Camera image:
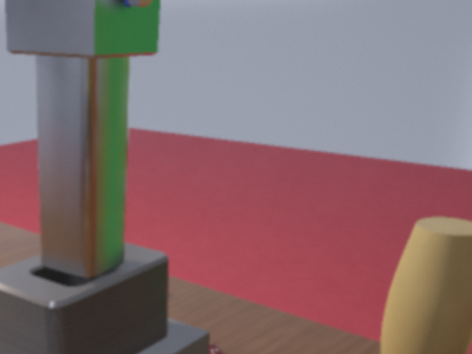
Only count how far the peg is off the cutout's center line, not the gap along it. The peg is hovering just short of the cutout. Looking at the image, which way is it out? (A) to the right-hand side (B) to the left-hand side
A
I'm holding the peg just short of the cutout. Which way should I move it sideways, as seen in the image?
Left.
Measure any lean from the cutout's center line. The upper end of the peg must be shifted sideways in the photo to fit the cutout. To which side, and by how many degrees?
Left, 3°
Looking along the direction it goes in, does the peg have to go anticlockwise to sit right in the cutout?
No
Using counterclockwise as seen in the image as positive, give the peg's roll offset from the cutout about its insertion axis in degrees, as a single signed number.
6
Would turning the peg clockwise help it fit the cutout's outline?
Yes.
